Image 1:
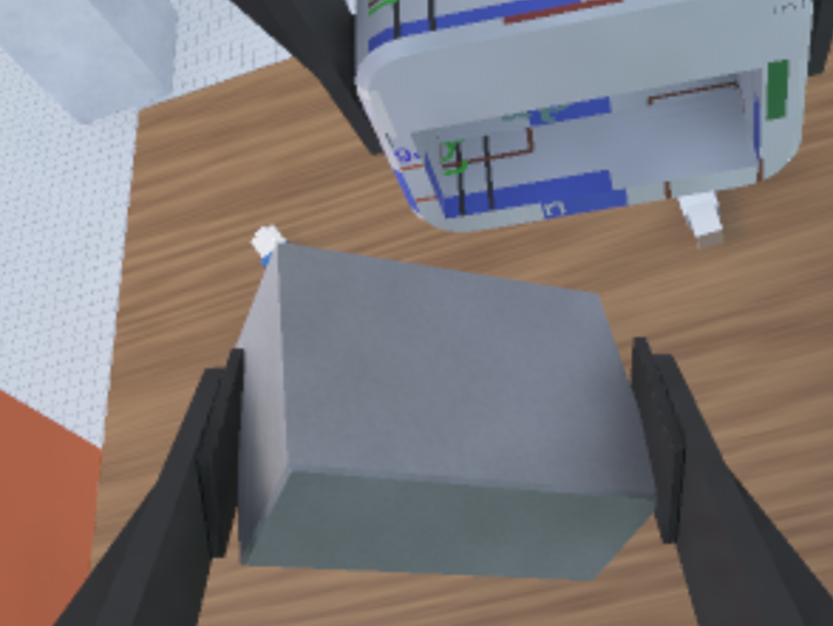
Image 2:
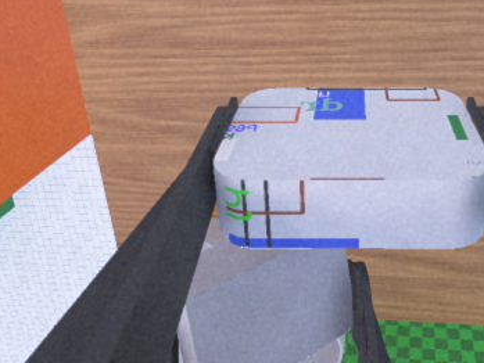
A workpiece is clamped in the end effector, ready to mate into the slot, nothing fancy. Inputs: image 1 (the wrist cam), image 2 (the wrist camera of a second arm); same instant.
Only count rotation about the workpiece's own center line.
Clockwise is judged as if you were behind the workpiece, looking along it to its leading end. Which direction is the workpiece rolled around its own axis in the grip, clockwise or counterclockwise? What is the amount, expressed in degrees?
22 degrees clockwise
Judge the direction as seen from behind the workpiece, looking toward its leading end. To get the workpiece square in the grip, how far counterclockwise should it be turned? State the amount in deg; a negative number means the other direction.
22
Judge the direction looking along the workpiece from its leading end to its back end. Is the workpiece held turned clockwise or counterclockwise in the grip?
Counterclockwise
